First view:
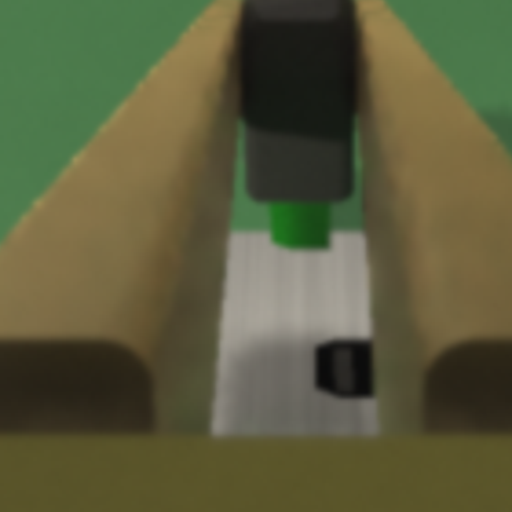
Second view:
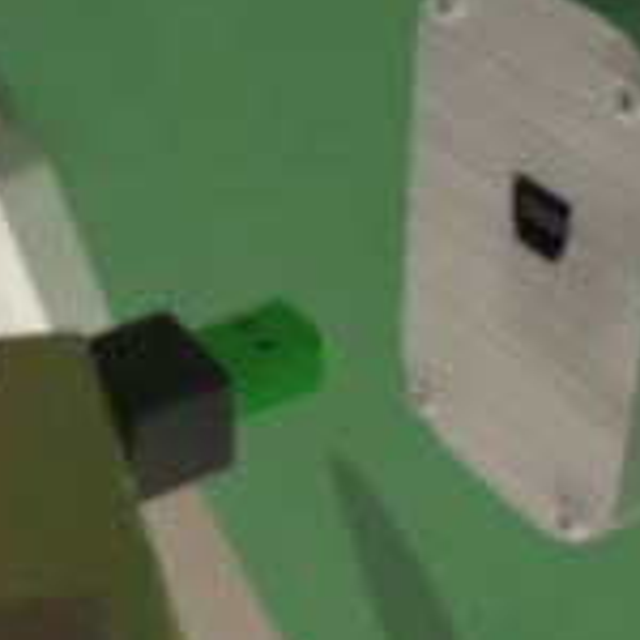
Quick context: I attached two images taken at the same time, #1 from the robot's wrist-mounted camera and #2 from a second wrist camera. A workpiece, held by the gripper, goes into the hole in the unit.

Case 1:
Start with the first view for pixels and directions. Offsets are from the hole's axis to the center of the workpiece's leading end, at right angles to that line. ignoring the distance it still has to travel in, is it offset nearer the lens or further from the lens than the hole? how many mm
further from the lens, 2 mm
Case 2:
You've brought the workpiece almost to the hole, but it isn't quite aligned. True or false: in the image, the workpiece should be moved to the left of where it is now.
False
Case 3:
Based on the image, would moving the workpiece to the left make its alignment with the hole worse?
Yes
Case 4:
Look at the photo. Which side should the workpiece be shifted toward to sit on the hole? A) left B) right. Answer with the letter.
B
